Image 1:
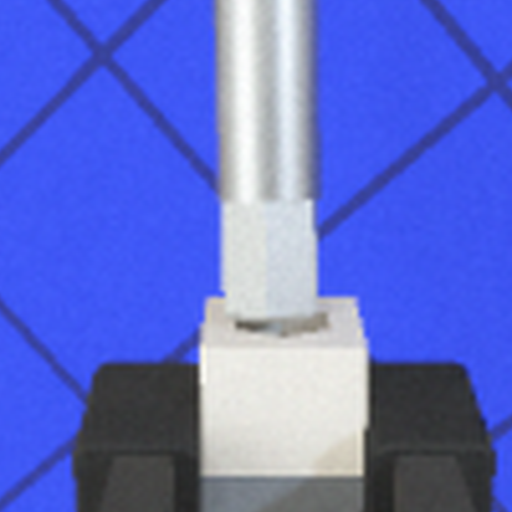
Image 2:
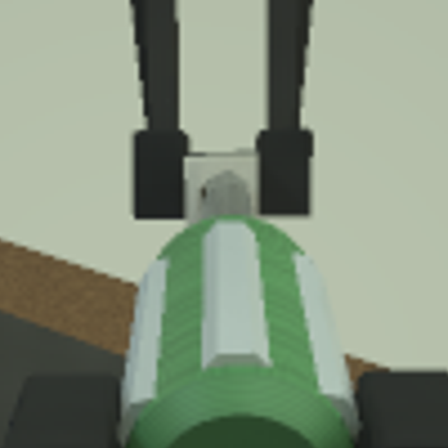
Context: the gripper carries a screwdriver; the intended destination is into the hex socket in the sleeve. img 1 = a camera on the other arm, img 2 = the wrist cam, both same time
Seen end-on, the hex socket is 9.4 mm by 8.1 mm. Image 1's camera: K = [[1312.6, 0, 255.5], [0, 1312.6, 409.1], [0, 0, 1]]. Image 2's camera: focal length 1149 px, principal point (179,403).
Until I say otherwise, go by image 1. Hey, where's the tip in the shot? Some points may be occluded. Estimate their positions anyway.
(272,317)
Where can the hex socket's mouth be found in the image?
(282,321)
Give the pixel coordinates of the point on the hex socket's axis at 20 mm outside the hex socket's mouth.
(283,86)
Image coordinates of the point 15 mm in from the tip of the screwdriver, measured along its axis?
(268,139)
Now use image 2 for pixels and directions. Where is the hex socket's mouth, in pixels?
(221,200)
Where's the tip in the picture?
(226,191)
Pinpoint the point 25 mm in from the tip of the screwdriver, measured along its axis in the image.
(228,233)
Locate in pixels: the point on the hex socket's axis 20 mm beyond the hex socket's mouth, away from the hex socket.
(220,212)
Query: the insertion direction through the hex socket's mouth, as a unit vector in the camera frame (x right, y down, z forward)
[0.05, -0.27, 0.96]
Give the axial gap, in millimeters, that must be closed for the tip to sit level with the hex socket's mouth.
1 mm
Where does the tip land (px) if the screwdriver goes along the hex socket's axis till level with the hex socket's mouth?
(226,191)
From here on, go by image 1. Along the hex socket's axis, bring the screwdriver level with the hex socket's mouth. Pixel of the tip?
(272,326)
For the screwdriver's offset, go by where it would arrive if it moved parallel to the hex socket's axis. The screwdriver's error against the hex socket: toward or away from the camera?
Toward
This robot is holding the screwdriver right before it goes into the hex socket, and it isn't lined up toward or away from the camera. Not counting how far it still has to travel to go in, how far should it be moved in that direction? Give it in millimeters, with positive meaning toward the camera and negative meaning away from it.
-2 mm
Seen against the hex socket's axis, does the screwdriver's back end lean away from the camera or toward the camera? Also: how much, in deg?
10° away
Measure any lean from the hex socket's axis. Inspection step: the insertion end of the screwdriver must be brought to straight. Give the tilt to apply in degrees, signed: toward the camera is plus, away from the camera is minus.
-10°
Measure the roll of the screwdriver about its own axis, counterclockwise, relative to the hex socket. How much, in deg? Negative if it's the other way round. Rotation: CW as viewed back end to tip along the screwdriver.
-6
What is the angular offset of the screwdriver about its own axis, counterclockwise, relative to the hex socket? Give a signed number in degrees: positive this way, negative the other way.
-6
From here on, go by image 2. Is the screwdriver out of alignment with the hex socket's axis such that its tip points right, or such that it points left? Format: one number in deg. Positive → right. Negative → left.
-1
